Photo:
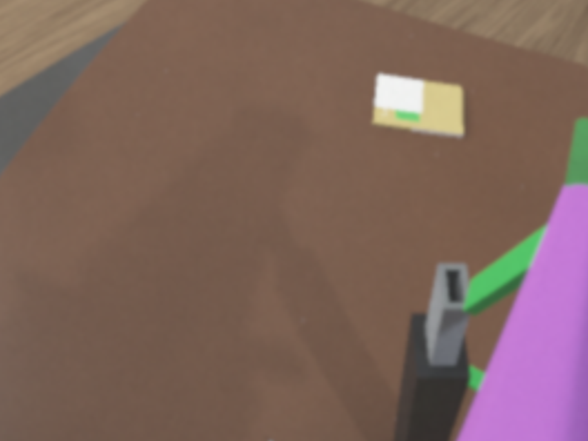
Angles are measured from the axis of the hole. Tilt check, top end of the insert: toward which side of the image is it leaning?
Right
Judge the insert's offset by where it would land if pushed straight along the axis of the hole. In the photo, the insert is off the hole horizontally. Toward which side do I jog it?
The left side
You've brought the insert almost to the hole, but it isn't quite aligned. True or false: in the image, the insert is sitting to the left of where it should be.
False
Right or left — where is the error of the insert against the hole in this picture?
Right
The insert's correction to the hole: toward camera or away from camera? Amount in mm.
Away from camera, 2.9 mm.
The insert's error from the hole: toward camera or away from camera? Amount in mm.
Toward camera, 2.9 mm.
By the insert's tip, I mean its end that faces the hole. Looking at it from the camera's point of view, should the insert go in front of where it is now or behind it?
behind
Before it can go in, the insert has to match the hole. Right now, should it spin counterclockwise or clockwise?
counterclockwise
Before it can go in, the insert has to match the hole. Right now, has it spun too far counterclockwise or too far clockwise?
clockwise
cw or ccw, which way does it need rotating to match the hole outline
ccw
